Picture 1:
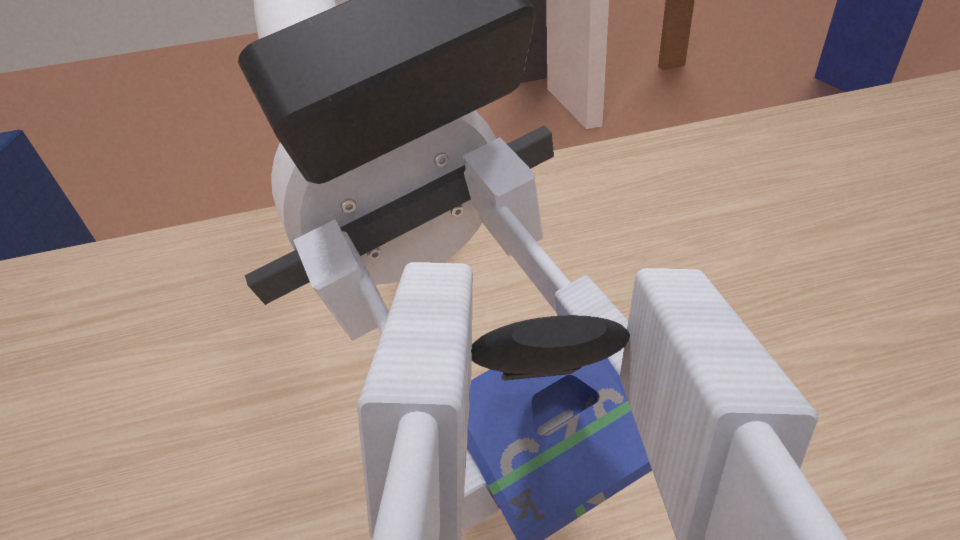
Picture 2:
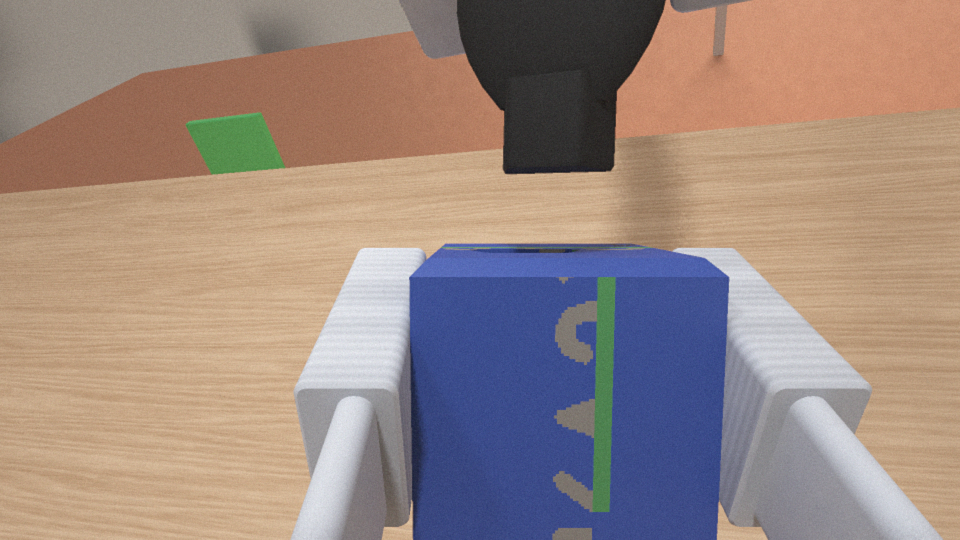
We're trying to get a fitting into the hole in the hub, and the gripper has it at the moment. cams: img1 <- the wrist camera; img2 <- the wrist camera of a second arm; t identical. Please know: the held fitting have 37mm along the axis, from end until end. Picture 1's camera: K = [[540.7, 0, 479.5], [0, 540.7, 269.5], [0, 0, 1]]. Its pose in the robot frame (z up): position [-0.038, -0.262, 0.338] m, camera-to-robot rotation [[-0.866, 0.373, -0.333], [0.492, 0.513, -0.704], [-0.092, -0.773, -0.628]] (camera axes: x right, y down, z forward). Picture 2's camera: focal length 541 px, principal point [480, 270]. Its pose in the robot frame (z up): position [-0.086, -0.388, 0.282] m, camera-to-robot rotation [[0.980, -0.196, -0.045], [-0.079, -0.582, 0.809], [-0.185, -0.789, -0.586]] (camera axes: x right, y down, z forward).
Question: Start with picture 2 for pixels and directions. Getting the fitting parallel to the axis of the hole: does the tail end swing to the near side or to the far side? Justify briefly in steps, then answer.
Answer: If it were straight, the fitting would be seen about 95° from end-on
It's seen about 97° from end-on
Its tail end leans 97 - 95 = 2° to the far side, so its tip points to the near side
Answer: near side

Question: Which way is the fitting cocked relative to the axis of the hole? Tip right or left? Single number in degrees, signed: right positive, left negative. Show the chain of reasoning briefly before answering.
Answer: Tip at [550, 170]
10 mm back along its center line: [552, 89]
If it were straight, that would be at [551, 88]
The difference has a component of 1.6 px right
At about 8.12 px/mm, that's 1.6 / 8.12 = 0.2 mm
Its tail end leans asin(0.2 / 10) = 1° that way, so its tip points left
Answer: -1

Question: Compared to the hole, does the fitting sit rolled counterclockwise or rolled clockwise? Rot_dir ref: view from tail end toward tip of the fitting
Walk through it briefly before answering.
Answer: Across its tip, its midline runs from [499, 171] to [605, 168]
Matched to the hole, that would run from [495, 168] to [604, 171]
So it's rolled about 24° clockwise
Answer: clockwise

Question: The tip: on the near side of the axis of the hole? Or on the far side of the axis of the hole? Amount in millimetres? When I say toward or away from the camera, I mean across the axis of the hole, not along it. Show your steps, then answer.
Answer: Tip at [550, 170], hole at [526, 251]
Gap along the axis ≈ 10.8 mm
Pushed straight in, it lands at [548, 256]
Its miss has a component of 4.8 px to the near side
Scale that way ≈ 0.53 px/mm
Offset = 4.8 / 0.53 = 9.1 mm
Answer: near side, 9.1 mm
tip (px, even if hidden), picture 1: [535, 361]
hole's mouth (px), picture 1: [560, 401]
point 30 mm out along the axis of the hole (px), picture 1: [584, 384]
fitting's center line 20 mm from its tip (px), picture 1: [546, 348]
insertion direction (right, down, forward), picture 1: [0.01, 0.32, 0.95]
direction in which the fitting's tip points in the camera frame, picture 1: [0.01, 0.28, 0.96]
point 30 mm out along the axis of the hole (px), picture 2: [528, 36]
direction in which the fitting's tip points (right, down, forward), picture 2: [-0.02, 1.00, 0.06]
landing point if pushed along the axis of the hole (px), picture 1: [531, 369]
